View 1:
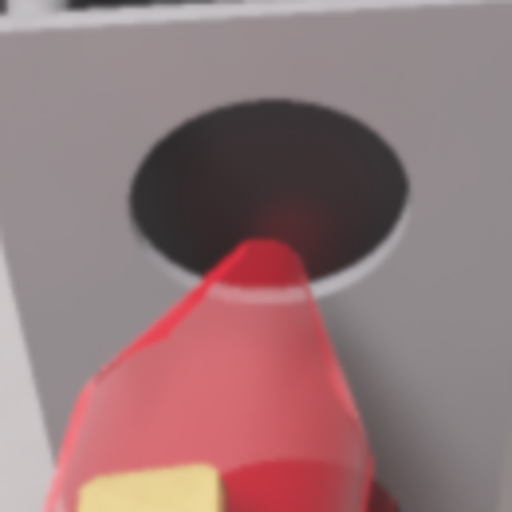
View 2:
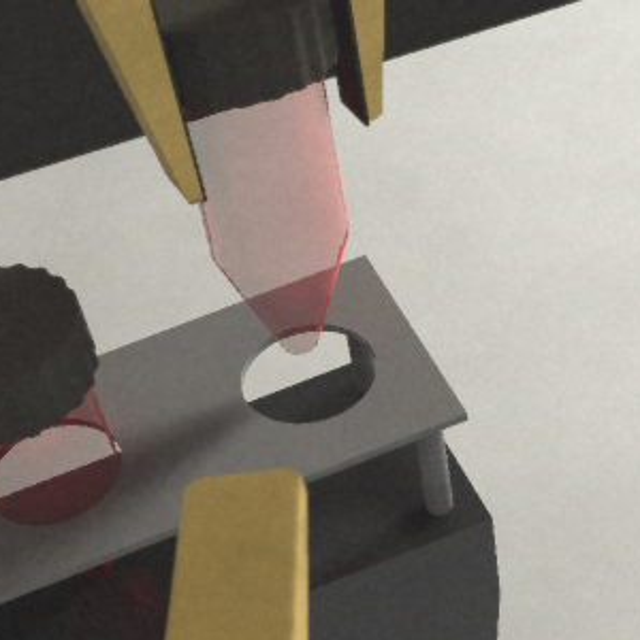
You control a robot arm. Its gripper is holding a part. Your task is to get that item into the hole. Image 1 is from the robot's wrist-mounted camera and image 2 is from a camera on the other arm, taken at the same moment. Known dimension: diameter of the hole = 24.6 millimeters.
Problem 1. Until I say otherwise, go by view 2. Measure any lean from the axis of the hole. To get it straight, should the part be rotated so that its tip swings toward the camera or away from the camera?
Away from the camera

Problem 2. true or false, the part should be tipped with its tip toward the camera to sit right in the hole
false
